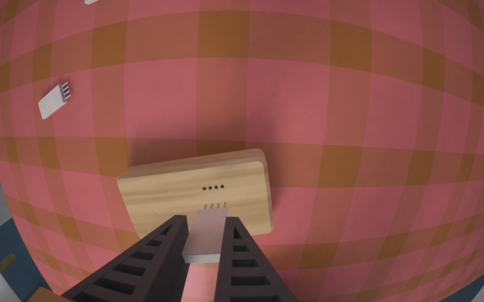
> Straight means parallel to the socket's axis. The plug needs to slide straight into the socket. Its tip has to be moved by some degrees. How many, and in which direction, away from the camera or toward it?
2 degrees, toward the camera.

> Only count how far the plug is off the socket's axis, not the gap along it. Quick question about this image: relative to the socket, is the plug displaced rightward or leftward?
It's displaced rightward.

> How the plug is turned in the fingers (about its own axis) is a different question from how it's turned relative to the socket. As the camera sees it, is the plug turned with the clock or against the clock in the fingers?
against

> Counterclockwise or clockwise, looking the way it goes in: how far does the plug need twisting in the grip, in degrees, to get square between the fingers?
clockwise, 8 degrees

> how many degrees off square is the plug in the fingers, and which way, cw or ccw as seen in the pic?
8° ccw

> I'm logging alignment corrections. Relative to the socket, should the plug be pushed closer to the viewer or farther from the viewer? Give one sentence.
It should be pushed closer to the viewer.
